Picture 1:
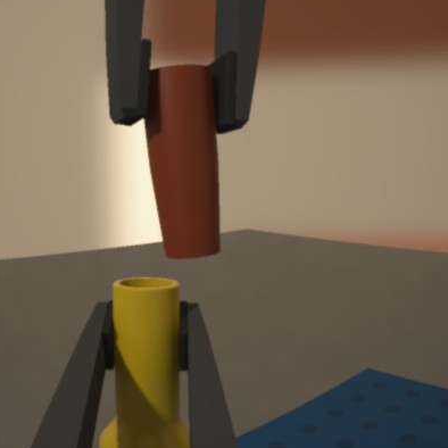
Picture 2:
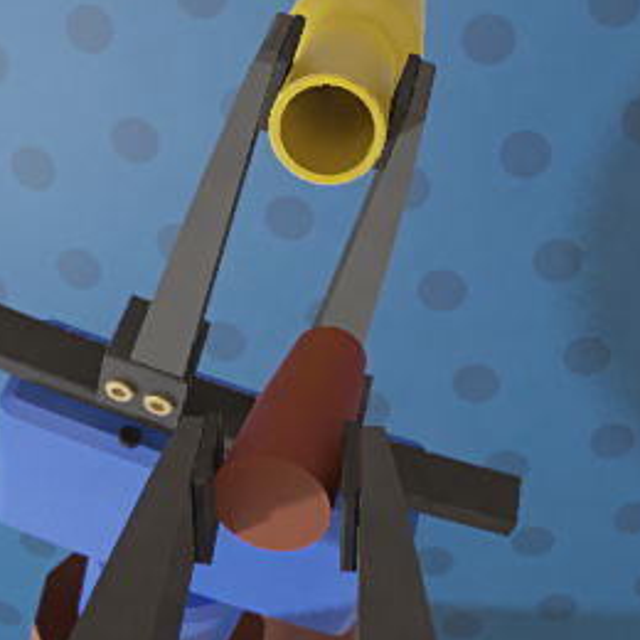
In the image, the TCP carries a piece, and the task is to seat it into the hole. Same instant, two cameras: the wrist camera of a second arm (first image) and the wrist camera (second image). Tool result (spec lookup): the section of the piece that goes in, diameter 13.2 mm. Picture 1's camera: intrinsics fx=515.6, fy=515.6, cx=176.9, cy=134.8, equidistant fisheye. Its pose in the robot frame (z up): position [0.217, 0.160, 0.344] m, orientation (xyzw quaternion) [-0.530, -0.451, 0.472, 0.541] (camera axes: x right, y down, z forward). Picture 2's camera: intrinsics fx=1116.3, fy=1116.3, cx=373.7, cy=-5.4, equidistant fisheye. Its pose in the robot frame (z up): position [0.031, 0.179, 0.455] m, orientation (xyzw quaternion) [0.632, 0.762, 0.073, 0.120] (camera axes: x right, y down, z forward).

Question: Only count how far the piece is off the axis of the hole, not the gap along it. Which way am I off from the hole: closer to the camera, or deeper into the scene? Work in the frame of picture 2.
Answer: Deeper into the scene.

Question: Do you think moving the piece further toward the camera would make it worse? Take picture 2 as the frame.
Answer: No

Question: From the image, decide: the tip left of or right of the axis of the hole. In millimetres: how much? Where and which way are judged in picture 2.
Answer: 7.4 mm right

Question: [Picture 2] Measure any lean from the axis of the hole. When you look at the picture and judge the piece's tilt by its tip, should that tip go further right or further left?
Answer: The tip should go further left.

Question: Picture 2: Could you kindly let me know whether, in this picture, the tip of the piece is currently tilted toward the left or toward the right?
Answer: The tip is tilted toward the right.
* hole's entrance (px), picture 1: x=146, y=282
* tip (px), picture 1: x=192, y=253
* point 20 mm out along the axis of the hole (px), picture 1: x=146, y=202
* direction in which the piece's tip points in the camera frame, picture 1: [0.10, 0.99, -0.08]
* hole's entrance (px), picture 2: x=327, y=130
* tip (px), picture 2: x=329, y=358
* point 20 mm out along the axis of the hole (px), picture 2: x=311, y=181
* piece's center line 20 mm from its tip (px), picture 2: x=298, y=435
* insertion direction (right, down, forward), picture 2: [0.05, -0.20, 0.98]
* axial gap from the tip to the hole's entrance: 10.8 mm
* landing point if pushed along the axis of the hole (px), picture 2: x=336, y=322
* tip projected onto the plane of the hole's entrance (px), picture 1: x=192, y=308
